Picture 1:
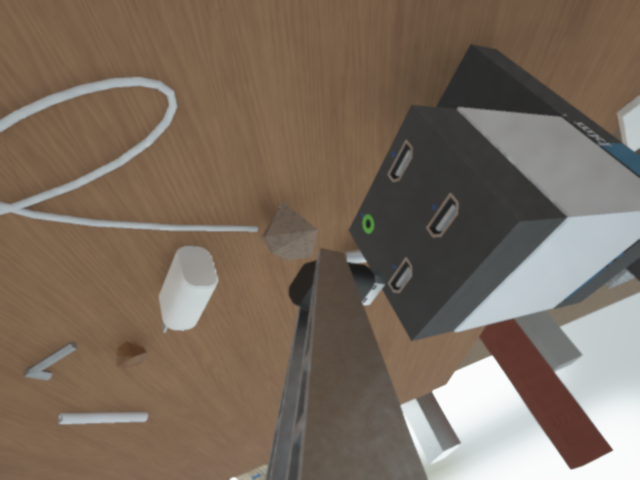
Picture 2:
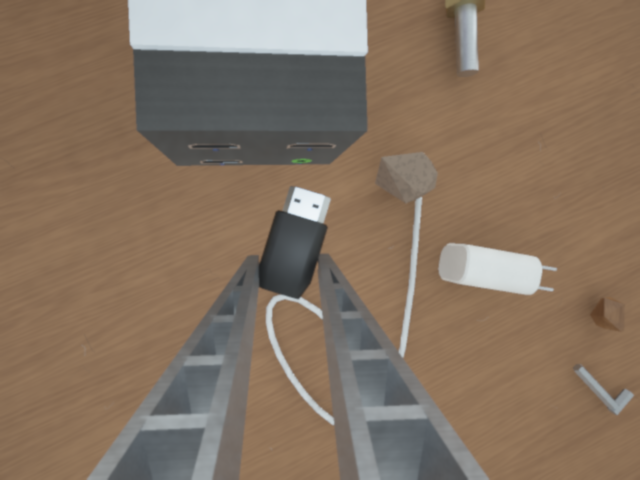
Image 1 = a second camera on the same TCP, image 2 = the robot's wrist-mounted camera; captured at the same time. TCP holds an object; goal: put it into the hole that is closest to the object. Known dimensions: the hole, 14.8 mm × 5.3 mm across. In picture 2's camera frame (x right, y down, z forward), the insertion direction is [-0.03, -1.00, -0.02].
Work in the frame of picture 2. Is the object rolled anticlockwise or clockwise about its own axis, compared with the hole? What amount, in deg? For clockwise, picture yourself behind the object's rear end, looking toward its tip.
Anticlockwise, 10 degrees

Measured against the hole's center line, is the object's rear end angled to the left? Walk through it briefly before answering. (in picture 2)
Tip at [310, 192]
30 mm back along its center line: [283, 279]
If it were straight, that would be at [313, 282]
The difference has a component of 29.6 px to the left
At about 3.05 px/mm, that's 29.6 / 3.05 = 9.7 mm
Its rear end leans asin(9.7 / 30) = 19° that way, so its tip points to the right
So: Yes

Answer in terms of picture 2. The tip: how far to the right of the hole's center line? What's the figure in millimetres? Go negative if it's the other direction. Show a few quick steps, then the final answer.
Tip at [310, 192], hole at [311, 145]
Gap along the axis ≈ 16.1 mm
Pushed straight in, it lands at [308, 142]
Its miss has a component of 3.0 px to the left
Scale that way ≈ 2.99 px/mm
Offset = 3.0 / 2.99 = 1.0 mm
So: -1.0

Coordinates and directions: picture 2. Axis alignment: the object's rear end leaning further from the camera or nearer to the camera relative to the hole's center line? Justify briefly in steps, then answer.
If it were straight, the object would be seen about 85° from end-on
It's seen about 81° from end-on
Its rear end leans 85 - 81 = 4° nearer to the camera, so its tip points further from the camera
So: Nearer

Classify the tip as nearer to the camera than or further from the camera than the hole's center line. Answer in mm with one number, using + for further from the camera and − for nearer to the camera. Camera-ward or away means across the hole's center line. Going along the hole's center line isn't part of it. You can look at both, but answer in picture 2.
-4.9

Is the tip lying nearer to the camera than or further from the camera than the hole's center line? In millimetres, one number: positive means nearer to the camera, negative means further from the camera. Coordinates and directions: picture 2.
4.9

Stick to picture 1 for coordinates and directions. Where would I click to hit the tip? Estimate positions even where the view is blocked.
[374, 290]

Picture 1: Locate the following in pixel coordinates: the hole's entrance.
[401, 277]

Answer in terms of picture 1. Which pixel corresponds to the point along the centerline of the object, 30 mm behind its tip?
[312, 285]

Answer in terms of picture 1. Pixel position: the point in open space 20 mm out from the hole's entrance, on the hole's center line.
[357, 284]

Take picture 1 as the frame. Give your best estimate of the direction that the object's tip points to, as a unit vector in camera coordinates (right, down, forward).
[0.74, 0.14, 0.66]

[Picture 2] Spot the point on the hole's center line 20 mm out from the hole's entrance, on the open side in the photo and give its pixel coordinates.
[313, 204]

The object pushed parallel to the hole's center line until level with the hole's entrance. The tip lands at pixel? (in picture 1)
[409, 284]

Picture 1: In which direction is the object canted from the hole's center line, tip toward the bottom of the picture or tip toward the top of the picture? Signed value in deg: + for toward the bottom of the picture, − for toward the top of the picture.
9

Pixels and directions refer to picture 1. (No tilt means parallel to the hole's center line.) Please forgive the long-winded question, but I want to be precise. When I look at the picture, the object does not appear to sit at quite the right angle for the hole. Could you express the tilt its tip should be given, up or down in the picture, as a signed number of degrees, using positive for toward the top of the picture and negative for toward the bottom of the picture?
+9°
